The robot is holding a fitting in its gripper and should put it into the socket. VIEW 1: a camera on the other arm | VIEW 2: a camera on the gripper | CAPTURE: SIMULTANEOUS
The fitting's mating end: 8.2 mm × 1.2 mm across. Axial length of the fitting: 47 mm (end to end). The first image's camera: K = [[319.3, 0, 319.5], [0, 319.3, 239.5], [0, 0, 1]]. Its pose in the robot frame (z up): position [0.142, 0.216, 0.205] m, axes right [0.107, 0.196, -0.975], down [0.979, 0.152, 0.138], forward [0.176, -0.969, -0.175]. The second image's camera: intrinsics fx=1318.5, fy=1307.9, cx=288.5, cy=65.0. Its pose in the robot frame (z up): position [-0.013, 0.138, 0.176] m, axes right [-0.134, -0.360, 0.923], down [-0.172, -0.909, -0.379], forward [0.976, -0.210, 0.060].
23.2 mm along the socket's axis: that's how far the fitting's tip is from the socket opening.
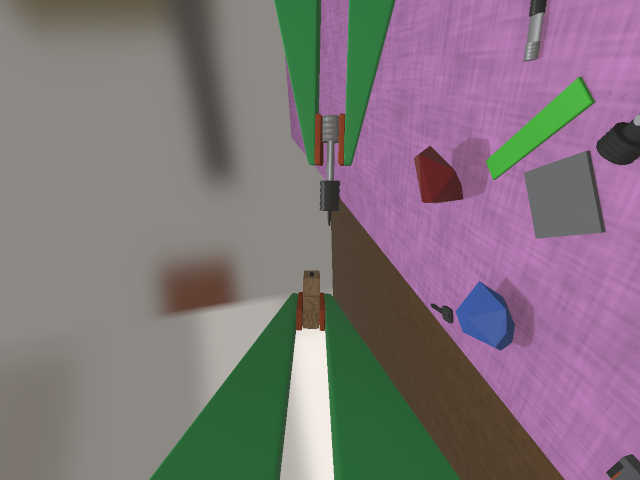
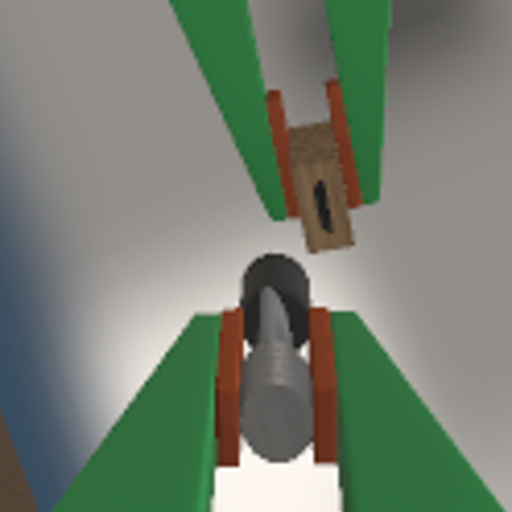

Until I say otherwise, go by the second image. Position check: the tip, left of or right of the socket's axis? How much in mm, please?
Left, 7.5 mm
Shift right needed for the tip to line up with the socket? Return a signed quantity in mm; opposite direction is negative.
7.5
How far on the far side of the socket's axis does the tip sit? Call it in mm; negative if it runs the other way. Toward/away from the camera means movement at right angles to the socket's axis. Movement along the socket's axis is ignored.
0.8
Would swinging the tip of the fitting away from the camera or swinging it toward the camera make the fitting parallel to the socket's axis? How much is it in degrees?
Toward, 2°
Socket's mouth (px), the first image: (311, 274)
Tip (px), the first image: (329, 225)
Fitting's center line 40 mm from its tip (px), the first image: (331, 133)
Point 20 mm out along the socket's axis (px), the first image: (312, 231)
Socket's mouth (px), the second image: (322, 207)
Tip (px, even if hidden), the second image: (275, 270)
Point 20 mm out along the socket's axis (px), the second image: (328, 253)
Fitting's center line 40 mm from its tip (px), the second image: (276, 394)
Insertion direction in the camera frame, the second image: [-0.01, -0.22, 0.98]
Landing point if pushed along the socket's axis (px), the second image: (275, 215)
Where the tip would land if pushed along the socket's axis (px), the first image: (327, 274)
